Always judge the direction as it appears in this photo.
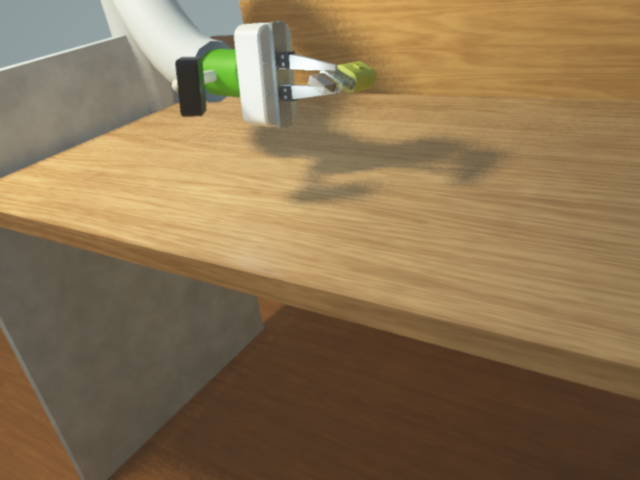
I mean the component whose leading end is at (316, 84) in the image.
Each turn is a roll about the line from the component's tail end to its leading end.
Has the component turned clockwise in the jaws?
yes
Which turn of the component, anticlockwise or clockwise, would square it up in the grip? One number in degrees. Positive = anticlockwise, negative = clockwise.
25
